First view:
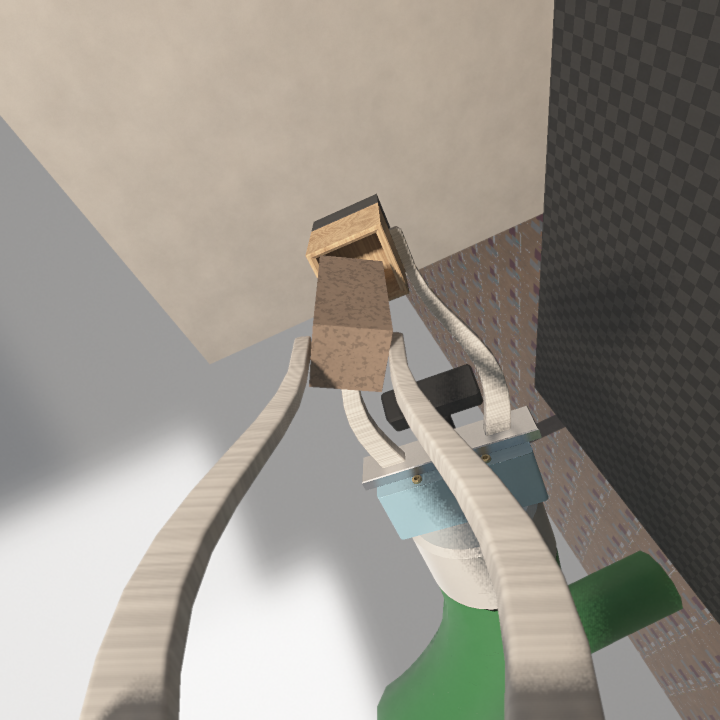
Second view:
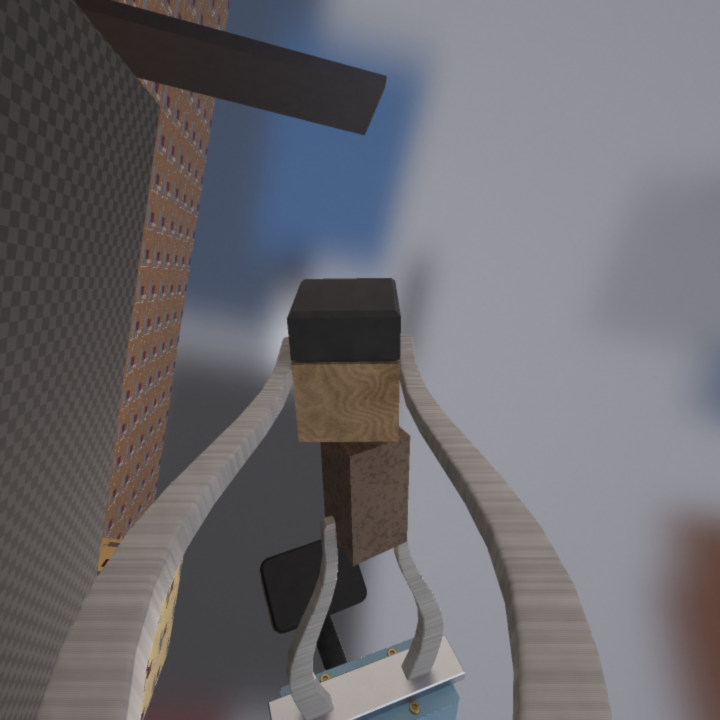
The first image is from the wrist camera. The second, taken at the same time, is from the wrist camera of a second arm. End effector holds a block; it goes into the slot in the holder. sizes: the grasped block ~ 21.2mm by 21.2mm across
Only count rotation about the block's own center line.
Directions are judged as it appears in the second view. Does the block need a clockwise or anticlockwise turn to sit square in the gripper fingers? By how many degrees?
Clockwise, 10°
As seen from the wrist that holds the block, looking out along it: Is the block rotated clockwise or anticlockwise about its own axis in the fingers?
Clockwise
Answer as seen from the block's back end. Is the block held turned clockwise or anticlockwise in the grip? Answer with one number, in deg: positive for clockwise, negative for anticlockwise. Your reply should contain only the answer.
10
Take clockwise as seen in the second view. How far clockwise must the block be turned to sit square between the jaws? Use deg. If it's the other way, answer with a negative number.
10
